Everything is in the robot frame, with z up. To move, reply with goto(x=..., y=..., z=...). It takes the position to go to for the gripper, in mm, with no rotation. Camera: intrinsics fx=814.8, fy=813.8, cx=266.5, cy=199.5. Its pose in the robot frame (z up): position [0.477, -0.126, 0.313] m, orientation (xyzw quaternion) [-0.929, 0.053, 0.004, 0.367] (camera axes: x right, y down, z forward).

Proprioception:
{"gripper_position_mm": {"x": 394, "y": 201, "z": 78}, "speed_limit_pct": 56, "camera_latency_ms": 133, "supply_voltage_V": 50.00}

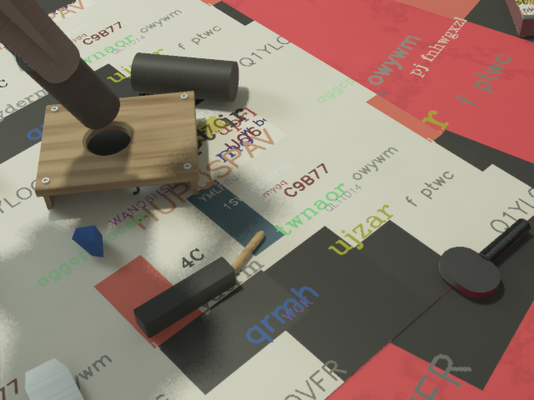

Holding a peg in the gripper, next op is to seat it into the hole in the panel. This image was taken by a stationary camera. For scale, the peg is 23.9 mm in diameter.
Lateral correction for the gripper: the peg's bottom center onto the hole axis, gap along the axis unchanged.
goto(x=396, y=194, z=78)
